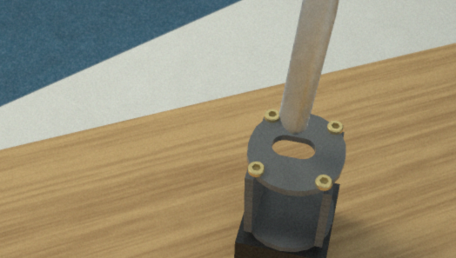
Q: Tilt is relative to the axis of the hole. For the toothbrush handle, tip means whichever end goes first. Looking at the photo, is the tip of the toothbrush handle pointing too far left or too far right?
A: It's pointing too far left.
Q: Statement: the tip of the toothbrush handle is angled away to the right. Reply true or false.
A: false
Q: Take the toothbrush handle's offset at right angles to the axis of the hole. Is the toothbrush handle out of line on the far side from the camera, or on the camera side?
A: On the camera side, 2.1 mm.
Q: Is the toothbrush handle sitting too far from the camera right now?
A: No
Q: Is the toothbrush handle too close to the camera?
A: Yes.
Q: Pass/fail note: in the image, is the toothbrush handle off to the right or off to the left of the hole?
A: Off to the left
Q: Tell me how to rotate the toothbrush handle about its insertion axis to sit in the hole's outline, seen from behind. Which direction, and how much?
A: Counterclockwise, 35 degrees
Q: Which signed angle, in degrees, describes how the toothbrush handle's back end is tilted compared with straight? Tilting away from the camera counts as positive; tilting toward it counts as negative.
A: +3°
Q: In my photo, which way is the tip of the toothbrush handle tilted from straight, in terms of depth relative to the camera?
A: Toward the camera
